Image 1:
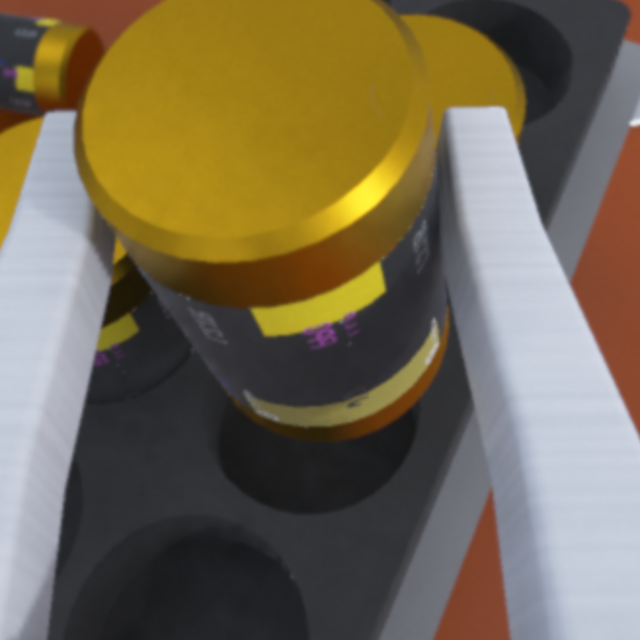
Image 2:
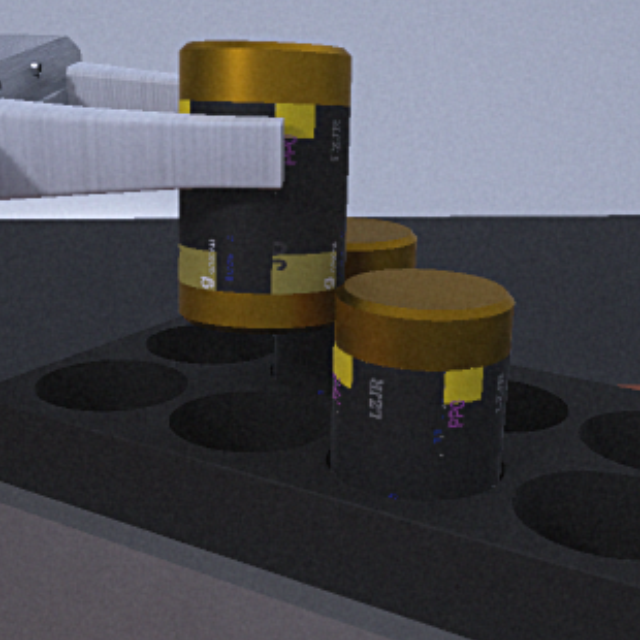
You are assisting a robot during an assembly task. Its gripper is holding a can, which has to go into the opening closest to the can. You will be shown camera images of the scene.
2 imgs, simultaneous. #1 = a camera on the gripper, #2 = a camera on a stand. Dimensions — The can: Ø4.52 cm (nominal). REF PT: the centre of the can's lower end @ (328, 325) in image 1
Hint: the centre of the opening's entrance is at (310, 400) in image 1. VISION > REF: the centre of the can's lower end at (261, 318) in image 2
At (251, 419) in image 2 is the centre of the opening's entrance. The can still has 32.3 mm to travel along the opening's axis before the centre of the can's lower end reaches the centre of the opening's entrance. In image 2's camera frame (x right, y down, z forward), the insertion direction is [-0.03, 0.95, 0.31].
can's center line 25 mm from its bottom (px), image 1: (307, 266)
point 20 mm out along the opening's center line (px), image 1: (303, 367)
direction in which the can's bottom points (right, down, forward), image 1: [0.16, 0.55, 0.82]
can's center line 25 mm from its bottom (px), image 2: (262, 228)
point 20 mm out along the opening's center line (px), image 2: (251, 354)
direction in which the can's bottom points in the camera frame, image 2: [-0.03, 0.97, 0.22]
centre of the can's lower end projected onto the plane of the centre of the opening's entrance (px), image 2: (260, 427)
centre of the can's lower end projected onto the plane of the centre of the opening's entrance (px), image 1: (336, 385)

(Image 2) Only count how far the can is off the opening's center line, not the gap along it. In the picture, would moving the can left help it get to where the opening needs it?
Yes

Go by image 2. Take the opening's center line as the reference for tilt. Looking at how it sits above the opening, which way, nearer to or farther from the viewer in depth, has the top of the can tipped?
Away from the viewer

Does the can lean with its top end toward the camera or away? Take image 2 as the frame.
away

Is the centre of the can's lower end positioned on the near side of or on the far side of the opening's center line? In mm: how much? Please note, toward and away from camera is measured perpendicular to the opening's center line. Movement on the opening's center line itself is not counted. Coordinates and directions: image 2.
near side, 6.1 mm

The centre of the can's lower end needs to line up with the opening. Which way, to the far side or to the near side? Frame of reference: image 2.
far side
